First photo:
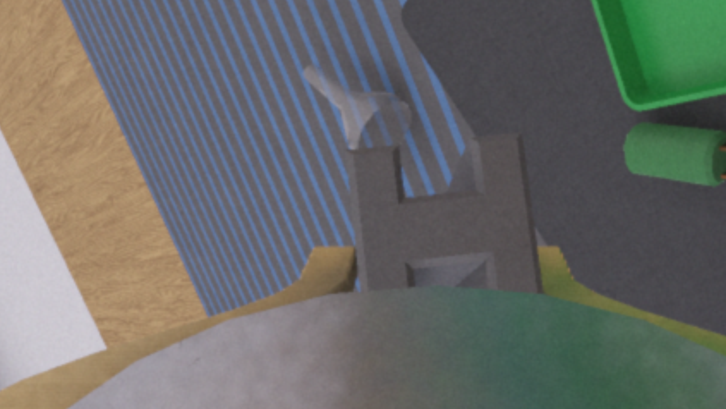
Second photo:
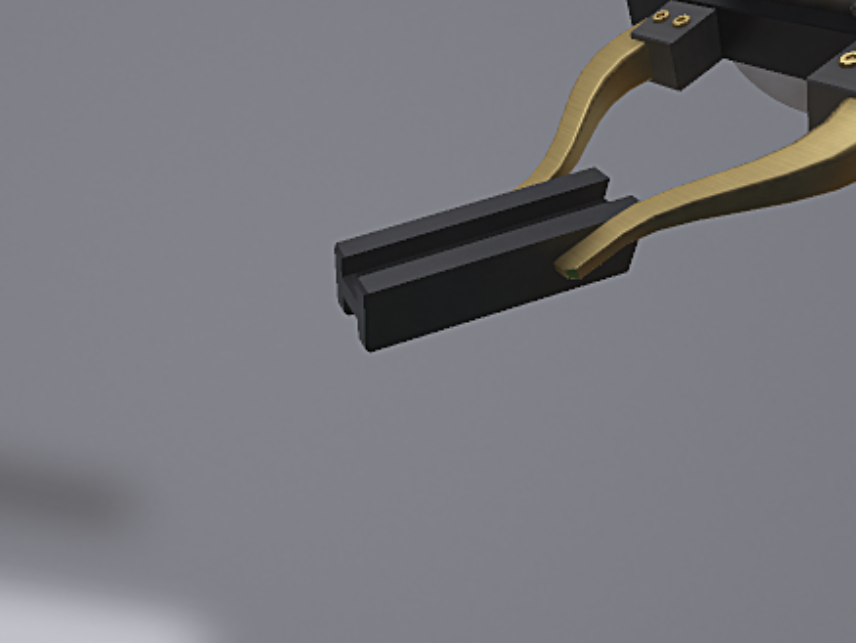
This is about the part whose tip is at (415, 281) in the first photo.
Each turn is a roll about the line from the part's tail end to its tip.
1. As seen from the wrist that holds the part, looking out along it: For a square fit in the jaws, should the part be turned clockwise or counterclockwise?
Clockwise

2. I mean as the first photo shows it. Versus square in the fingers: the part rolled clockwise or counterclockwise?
Counterclockwise

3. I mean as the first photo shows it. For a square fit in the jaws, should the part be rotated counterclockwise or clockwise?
Clockwise
